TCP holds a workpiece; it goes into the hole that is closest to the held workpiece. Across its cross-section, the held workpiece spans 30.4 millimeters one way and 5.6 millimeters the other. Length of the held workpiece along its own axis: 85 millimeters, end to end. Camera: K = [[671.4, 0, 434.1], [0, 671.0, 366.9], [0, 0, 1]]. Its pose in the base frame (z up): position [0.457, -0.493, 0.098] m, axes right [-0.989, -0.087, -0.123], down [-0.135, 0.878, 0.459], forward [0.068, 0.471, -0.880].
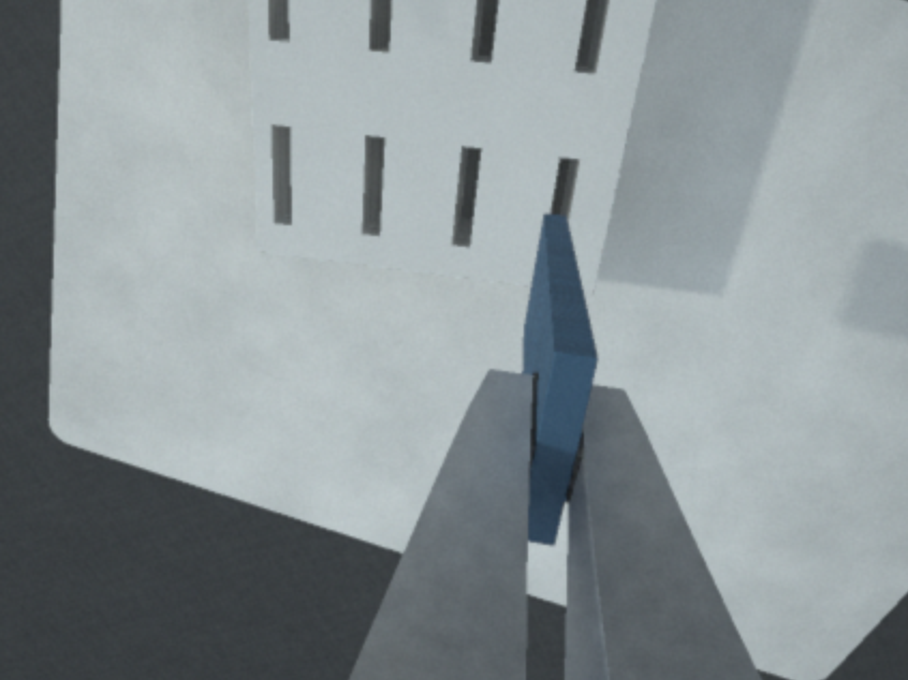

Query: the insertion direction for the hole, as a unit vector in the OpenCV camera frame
[0.12, -0.46, 0.88]
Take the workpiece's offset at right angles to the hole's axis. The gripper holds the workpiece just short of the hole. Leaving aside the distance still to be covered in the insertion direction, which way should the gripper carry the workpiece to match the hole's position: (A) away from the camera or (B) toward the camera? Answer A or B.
B
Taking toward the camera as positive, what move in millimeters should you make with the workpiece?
3.7 mm
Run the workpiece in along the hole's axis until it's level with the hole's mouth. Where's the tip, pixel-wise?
x=541, y=224
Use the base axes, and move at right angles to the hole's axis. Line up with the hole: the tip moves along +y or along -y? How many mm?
5.3 mm -y
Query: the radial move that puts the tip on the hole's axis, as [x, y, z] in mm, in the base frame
[-5.1, -5.3, 0.0]
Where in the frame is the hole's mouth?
x=560, y=209
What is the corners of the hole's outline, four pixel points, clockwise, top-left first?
x=559, y=157, x=580, y=159, x=561, y=259, x=542, y=256
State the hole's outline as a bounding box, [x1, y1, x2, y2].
[542, 157, 580, 259]
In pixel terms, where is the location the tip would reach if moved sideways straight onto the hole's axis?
x=568, y=256
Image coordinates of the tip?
x=544, y=274
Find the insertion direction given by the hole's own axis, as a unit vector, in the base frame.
[0.00, 0.00, -1.00]
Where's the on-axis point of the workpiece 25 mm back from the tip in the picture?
x=546, y=308
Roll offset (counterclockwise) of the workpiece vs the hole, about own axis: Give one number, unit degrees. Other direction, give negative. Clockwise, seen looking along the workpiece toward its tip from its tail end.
-1
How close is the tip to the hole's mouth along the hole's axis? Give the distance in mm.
Unclear when looking along the axis: roughly 38 to 60 mm. A side view would help.
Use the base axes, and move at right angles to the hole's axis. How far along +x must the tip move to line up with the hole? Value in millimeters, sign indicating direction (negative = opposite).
-5.1
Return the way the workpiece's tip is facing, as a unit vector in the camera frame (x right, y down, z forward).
[0.13, -0.42, 0.90]
